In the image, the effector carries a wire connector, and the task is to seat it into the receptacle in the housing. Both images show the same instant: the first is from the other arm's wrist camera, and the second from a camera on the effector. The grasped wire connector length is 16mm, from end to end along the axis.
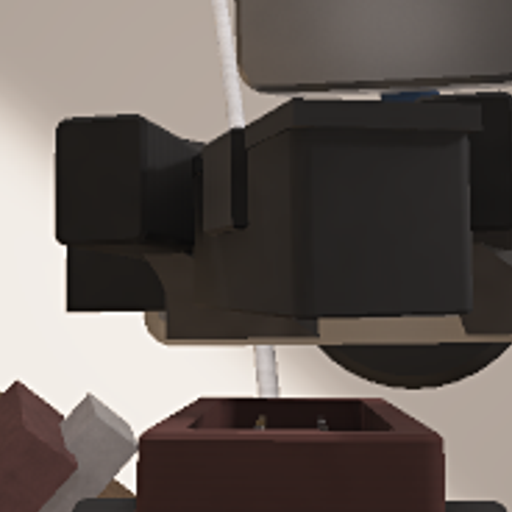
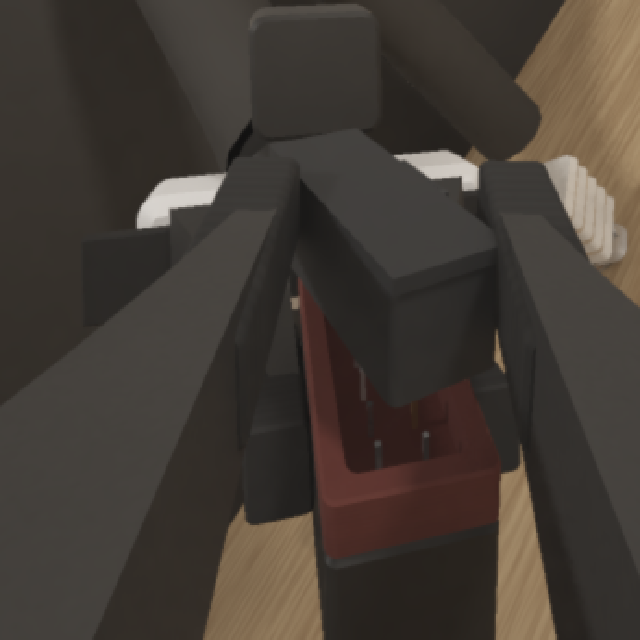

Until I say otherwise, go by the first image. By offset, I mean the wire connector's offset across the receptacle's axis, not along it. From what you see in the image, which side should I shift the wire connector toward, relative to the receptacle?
The left

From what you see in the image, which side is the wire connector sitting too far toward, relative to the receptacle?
The right

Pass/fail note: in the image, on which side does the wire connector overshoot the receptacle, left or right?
Right

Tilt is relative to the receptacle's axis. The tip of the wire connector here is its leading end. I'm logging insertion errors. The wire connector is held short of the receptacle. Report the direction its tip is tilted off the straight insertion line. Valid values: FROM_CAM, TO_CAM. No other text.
FROM_CAM

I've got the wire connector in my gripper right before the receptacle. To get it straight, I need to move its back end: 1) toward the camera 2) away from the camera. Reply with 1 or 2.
2

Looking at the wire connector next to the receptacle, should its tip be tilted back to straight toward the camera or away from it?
Its tip should be tilted back toward the camera.

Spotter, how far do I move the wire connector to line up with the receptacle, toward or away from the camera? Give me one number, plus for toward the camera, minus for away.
+2.1 mm

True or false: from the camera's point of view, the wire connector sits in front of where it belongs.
False

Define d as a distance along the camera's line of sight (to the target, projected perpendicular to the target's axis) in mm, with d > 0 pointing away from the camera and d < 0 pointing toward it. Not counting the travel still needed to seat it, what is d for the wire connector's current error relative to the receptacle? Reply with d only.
2.1
